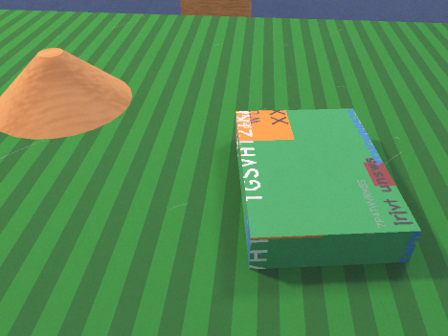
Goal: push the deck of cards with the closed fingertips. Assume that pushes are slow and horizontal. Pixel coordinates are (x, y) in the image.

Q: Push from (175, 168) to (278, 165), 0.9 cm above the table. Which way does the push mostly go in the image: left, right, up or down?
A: right

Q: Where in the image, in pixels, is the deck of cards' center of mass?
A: (309, 175)

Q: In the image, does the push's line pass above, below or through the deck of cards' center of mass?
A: Above it

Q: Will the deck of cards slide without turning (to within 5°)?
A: No.
